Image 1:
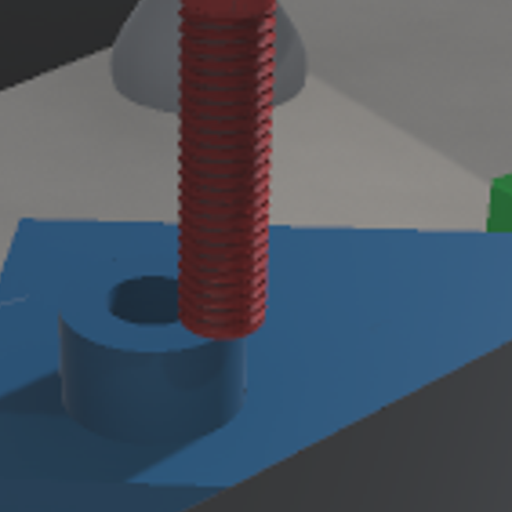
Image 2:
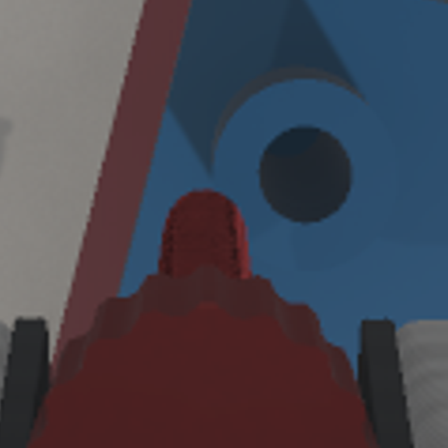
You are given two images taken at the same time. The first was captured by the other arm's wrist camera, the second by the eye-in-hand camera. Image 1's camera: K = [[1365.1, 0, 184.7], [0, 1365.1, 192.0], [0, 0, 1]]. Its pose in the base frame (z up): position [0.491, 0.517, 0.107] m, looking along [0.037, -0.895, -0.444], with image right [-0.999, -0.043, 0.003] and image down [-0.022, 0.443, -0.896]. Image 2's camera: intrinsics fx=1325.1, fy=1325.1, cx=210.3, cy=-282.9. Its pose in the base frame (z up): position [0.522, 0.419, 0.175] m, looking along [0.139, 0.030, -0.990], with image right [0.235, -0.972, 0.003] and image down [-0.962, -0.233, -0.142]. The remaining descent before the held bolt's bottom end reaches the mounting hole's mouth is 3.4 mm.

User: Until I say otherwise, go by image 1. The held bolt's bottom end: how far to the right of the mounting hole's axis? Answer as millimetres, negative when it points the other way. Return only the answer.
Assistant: 6
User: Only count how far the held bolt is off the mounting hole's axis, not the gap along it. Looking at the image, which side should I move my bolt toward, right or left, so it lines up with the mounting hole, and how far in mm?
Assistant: Left, 6 mm
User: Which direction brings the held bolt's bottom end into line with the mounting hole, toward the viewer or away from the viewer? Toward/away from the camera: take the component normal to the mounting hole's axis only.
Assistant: Away
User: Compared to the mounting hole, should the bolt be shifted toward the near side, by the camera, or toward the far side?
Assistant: Toward the far side, 9 mm.
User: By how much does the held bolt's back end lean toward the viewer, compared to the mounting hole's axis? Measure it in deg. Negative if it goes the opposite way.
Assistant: 0
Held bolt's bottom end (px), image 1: (222, 318)
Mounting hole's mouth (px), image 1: (153, 300)
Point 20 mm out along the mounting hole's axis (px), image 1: (151, 108)
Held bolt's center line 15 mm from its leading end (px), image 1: (224, 166)
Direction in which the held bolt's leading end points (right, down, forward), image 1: [0.00, 0.90, 0.44]
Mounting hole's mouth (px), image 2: (305, 174)
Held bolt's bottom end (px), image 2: (204, 231)
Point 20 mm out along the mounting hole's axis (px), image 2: (323, 222)
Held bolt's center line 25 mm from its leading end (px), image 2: (204, 309)
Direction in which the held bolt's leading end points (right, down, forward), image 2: [0.00, 0.14, 0.99]
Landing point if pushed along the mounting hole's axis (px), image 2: (204, 222)
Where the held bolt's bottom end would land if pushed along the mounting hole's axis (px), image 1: (221, 350)
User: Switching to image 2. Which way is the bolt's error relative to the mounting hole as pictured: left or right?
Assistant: Left
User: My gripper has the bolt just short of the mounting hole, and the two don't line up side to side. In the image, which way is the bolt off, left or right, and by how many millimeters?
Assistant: Left, 10 mm
